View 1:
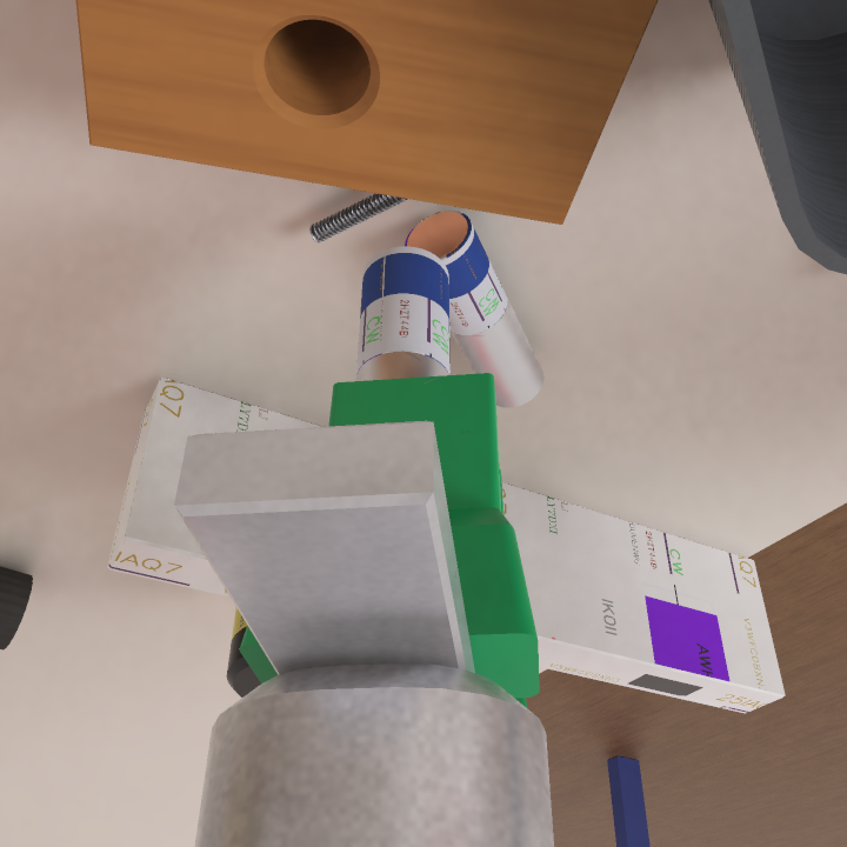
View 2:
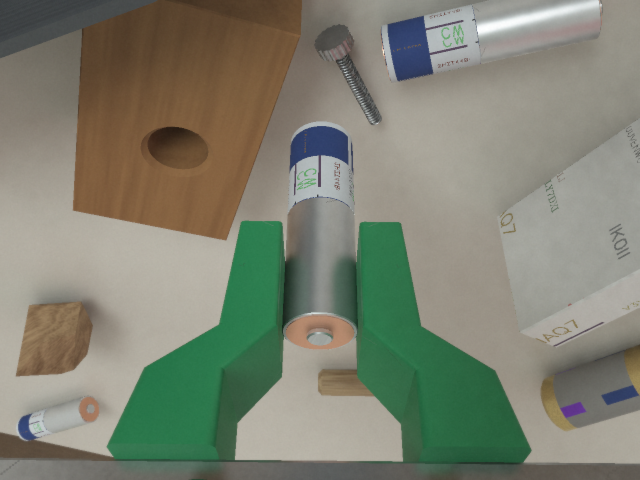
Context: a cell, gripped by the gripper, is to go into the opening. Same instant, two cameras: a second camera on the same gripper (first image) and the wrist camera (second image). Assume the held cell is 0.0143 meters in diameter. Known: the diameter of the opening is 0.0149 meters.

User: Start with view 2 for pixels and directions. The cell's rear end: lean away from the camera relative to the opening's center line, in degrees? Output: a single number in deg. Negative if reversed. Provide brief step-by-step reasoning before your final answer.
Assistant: Tip at (321, 142)
50 mm back along its center line: (319, 333)
If it were straight, that would be at (319, 333)
The difference has a component of 0.0 px closer to the camera
At about 2.69 px/mm, that's 0.0 / 2.69 = 0.0 mm
Its rear end leans asin(0.0 / 50) = 0° that way
Answer: 0
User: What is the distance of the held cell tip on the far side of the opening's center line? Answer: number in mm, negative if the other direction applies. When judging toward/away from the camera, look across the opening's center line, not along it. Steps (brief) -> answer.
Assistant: View 2: tip at (321, 142), opening at (177, 152)
View 1: tip at (406, 277), opening at (316, 75)
Let g be the gap along the axis, d the offset away from view 2's camera, and s the offset to the right in view 2
s ≈ 33.8 mm
In view 2 it looks -9.0 mm out along the axis: 0.73 g + 0.67 d - 0.09 s = -9.0
In view 1 it looks 18.8 mm across the axis (right is positive): -0.99 d + 0.16 s = 18.8
Solving: g = 4.3 mm, d = -13.5 mm
Answer: -13.5
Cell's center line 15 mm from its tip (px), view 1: (404, 344)
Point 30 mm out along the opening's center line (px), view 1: (297, 219)
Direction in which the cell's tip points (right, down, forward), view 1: [0.01, -0.80, 0.60]
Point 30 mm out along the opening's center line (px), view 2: (158, 252)
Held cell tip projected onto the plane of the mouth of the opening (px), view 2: (321, 129)
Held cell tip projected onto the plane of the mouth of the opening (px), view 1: (406, 258)
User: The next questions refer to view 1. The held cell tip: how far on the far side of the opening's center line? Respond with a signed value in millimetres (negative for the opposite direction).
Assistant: 32.9
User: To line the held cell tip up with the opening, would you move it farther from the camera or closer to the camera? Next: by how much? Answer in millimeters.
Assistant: 32.9 mm closer
